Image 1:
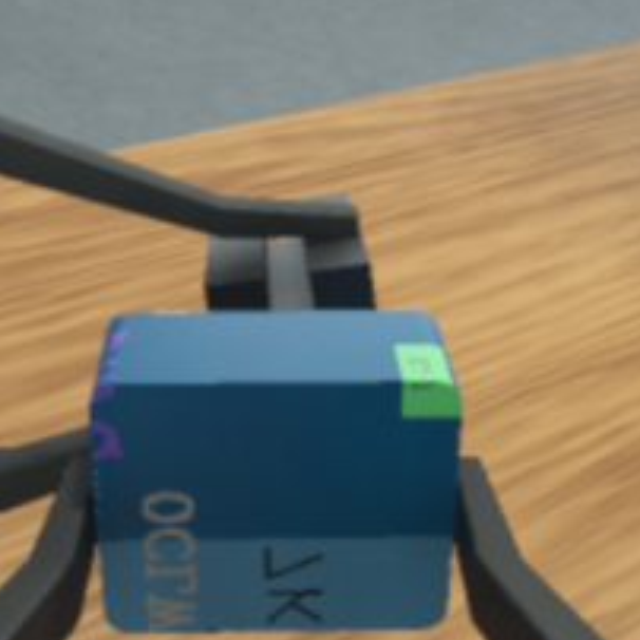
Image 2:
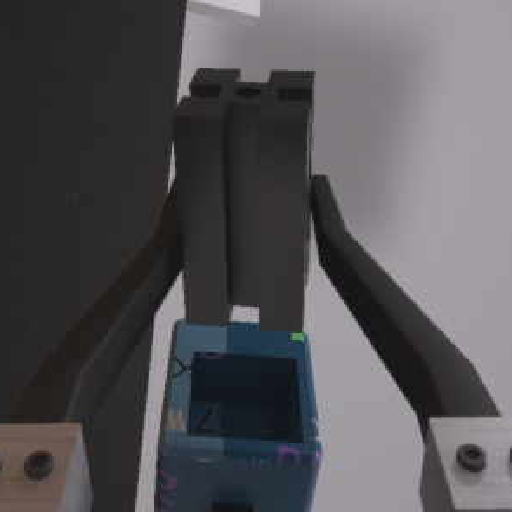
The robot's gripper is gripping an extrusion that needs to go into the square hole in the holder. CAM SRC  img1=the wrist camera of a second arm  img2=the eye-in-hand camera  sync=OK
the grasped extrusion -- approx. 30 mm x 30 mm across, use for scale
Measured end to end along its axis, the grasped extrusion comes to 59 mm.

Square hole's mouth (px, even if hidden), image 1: (239, 420)
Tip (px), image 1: (298, 354)
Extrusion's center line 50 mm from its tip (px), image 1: (289, 278)
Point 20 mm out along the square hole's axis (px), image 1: (239, 367)
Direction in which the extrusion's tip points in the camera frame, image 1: [0.02, 0.35, -0.94]
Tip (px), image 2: (251, 291)
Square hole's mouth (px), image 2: (245, 394)
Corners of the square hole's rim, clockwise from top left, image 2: (193, 351), (296, 358), (304, 443), (186, 435)
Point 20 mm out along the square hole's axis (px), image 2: (252, 338)
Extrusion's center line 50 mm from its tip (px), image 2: (248, 125)
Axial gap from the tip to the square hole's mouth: 27 mm
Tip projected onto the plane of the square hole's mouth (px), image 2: (242, 365)
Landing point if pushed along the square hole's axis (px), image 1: (304, 425)

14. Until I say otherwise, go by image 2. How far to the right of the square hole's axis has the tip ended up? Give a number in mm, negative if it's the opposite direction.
-2

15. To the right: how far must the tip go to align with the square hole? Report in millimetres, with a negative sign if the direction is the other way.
2

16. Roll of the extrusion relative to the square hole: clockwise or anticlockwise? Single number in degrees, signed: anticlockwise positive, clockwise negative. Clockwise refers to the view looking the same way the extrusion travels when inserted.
-8

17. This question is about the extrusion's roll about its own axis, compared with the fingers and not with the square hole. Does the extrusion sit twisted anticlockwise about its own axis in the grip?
No

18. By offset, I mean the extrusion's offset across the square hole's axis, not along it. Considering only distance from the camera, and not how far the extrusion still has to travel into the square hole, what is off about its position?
It is too far from the camera

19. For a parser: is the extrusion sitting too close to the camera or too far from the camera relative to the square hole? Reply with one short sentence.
It is too far from the camera.

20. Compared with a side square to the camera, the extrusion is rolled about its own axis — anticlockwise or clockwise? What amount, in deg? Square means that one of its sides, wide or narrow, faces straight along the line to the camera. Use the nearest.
Clockwise, 8 degrees

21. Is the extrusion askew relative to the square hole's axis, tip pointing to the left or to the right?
Right

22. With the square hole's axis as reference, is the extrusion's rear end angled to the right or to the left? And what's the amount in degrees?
Left, 6 degrees
